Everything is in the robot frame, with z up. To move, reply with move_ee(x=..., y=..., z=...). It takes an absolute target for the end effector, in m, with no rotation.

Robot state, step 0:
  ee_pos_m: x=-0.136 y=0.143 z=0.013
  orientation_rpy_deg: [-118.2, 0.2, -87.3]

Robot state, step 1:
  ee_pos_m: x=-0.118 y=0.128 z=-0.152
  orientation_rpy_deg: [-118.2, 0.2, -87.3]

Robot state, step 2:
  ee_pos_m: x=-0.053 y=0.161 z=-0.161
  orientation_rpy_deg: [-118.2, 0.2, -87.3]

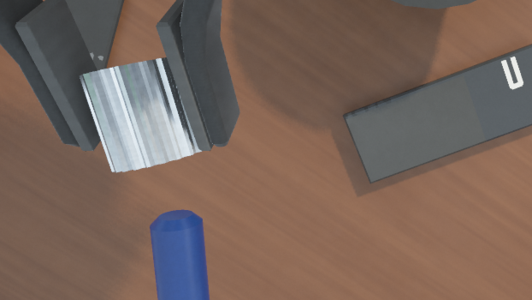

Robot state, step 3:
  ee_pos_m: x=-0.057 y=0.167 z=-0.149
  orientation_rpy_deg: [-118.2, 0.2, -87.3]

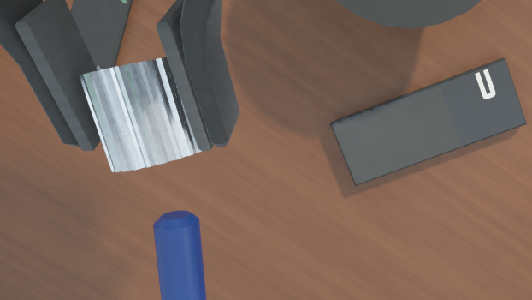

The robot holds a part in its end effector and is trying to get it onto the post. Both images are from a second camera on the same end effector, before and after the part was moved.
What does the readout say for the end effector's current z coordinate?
-0.149
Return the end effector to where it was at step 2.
move_ee(x=-0.053, y=0.161, z=-0.161)
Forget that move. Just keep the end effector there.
move_ee(x=-0.057, y=0.167, z=-0.149)
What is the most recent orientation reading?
[-118.2, 0.2, -87.3]
